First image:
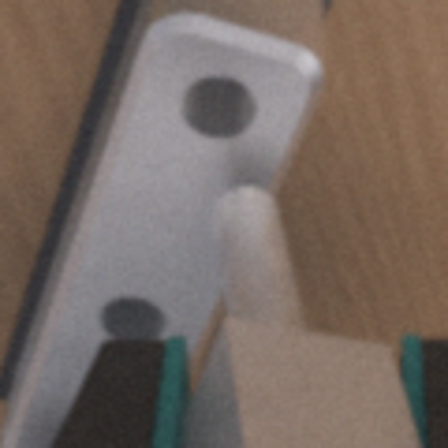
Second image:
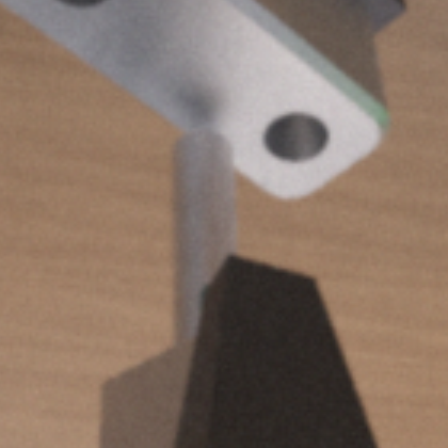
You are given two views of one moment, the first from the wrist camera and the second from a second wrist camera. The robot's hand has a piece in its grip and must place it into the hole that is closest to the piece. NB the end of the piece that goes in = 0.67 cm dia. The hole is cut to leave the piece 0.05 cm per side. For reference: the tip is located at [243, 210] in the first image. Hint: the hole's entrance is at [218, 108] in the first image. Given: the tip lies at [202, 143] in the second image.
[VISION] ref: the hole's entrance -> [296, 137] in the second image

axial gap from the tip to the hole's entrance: 0.003 m
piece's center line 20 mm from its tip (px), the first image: [268, 333]
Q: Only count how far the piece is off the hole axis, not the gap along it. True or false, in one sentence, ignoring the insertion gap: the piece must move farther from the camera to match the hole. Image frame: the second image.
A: True, it must move farther from the camera.
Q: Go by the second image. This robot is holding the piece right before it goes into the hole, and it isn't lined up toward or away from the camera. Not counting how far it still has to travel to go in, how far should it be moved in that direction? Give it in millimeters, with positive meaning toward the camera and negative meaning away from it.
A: -3 mm
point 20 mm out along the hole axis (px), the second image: [307, 270]
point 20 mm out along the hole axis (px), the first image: [204, 238]
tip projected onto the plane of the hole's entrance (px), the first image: [245, 190]
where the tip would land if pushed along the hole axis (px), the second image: [202, 124]
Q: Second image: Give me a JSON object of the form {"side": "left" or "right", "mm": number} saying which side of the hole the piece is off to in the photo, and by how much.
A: {"side": "left", "mm": 10}
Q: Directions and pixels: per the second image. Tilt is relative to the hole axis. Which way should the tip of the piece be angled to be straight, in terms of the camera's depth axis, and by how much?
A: Away from the camera, 10°
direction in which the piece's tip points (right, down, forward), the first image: [-0.03, -0.49, 0.87]
